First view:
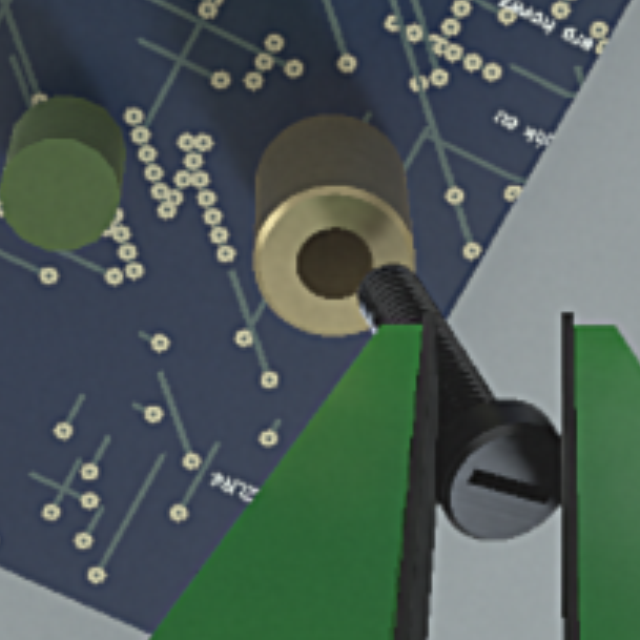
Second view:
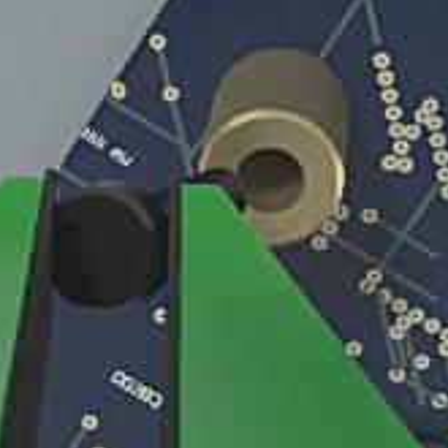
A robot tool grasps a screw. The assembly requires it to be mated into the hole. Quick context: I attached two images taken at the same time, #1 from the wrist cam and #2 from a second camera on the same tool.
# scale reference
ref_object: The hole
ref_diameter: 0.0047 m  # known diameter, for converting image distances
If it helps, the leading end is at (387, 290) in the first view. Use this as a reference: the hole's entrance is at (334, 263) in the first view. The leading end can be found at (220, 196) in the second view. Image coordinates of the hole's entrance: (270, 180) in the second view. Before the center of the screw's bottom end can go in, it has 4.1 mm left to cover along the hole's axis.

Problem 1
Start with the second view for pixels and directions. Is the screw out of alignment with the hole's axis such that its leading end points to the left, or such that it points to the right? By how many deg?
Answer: 17.2 degrees right

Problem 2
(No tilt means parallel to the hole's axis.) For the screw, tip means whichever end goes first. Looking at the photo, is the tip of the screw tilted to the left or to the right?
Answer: To the right.
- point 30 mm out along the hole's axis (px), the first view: (343, 471)
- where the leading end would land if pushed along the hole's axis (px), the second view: (225, 174)
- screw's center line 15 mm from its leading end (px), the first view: (471, 424)
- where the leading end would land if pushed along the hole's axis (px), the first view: (385, 265)
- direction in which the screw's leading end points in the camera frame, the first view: [-0.35, -0.48, 0.80]

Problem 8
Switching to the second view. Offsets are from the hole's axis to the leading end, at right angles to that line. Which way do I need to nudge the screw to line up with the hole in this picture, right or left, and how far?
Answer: Right, 3 mm

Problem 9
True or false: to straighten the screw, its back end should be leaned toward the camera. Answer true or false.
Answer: false
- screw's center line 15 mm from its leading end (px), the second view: (137, 233)
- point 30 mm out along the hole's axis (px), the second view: (242, 362)
